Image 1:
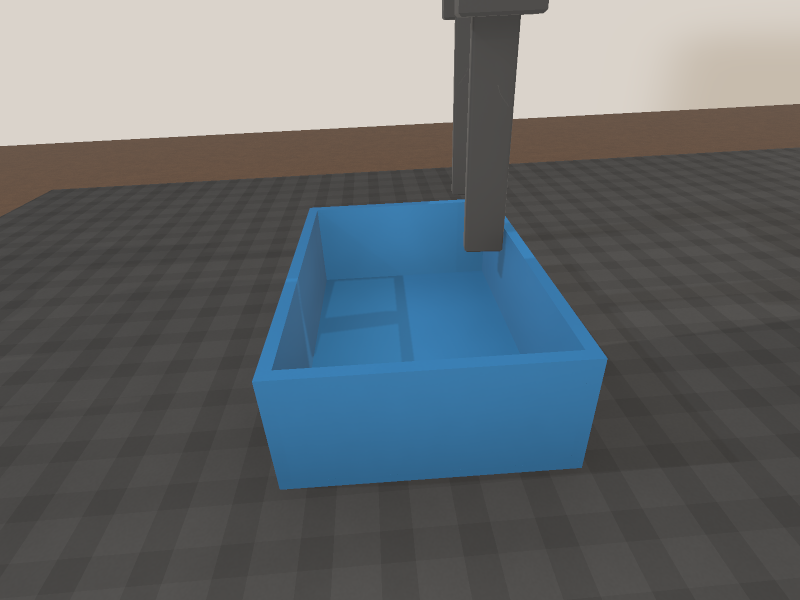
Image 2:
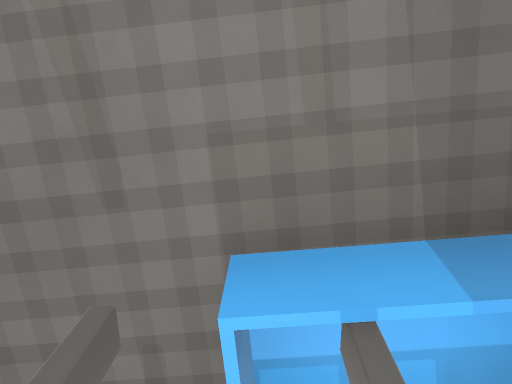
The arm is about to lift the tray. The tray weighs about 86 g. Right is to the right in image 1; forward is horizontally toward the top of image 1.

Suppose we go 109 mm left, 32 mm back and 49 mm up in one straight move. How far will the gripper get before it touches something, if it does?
All the way
